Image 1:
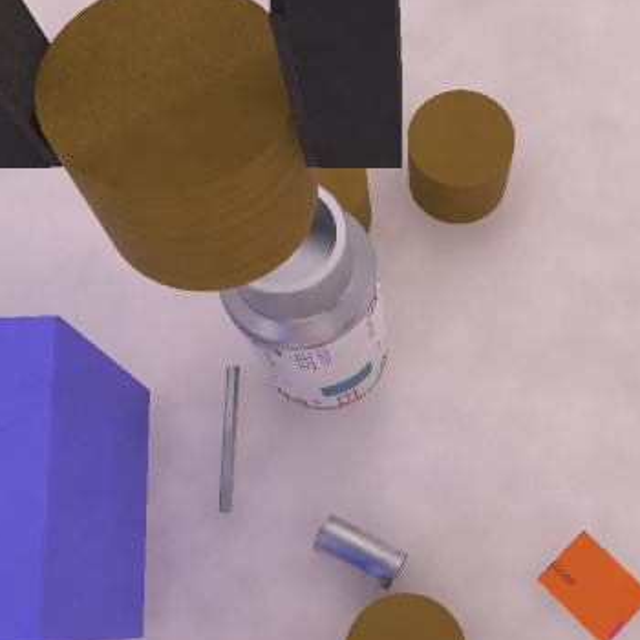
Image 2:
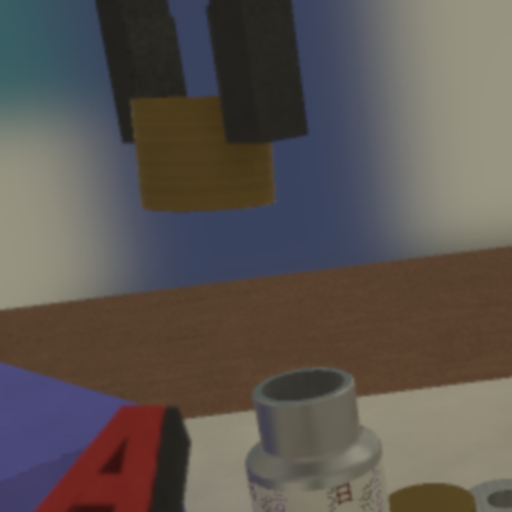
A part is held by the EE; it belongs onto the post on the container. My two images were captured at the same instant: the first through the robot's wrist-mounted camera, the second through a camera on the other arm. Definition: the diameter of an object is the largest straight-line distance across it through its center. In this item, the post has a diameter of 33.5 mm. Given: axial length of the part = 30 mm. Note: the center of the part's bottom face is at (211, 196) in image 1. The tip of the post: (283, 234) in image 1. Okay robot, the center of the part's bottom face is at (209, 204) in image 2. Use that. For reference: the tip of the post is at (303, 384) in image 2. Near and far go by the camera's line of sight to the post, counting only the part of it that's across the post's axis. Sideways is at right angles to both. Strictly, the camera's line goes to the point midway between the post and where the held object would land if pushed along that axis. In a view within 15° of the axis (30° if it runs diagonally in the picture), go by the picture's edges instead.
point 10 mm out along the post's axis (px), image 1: (277, 216)
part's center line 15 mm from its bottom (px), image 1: (191, 144)
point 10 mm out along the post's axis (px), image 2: (298, 356)
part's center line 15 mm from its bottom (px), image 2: (204, 151)
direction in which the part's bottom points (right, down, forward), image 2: [0.03, 0.96, 0.28]
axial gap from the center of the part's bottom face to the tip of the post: 63.7 mm
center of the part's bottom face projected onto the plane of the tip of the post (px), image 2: (245, 406)
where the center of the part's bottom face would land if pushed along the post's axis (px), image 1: (271, 316)
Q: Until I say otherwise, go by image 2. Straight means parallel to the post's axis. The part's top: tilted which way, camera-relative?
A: Away from the camera.
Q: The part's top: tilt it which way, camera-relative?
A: Toward the camera.
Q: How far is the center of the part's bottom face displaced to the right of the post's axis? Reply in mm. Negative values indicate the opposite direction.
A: -19.3
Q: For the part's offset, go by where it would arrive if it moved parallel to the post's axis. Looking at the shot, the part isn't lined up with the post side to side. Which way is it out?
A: Left
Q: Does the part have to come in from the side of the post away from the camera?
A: No
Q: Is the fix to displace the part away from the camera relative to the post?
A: Yes
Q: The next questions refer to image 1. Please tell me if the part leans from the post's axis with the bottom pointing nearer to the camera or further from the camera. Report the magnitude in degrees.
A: 5 degrees nearer
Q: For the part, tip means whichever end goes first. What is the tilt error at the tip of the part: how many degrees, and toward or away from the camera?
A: 5° toward the camera
